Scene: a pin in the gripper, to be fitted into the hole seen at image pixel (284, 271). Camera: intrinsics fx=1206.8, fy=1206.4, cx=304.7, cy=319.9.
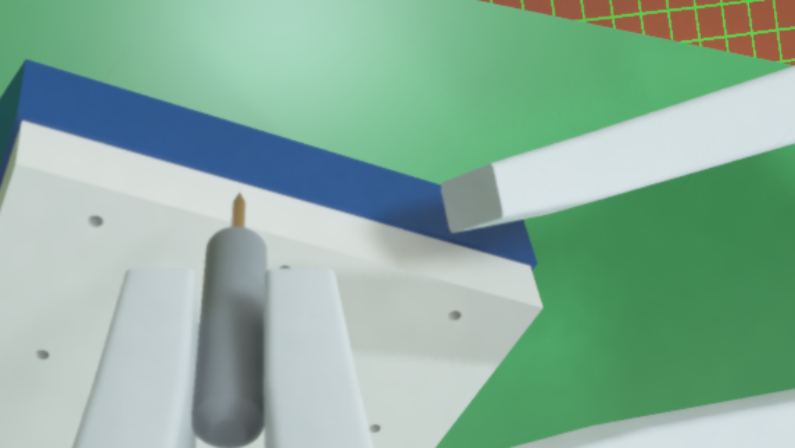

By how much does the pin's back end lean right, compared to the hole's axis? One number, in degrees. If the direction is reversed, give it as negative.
-3
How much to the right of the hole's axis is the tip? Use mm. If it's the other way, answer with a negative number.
-5.9
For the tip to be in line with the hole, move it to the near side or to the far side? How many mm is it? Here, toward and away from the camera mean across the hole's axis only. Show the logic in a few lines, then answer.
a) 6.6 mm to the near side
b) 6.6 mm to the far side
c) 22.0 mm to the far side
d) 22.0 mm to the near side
Tip at [239, 193], hole at [284, 271]
Gap along the axis ≈ 6.1 mm
Pushed straight in, it lands at [238, 167]
Its miss has a component of 106.8 px to the near side
Scale that way ≈ 4.86 px/mm
Offset = 106.8 / 4.86 = 22.0 mm
=> c
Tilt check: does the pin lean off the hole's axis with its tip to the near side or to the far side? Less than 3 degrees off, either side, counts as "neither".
Far side
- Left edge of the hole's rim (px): [277, 271]
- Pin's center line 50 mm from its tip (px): [227, 426]
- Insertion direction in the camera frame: [-0.08, -0.71, 0.70]
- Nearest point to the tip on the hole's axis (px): [287, 296]
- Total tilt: 8 degrees
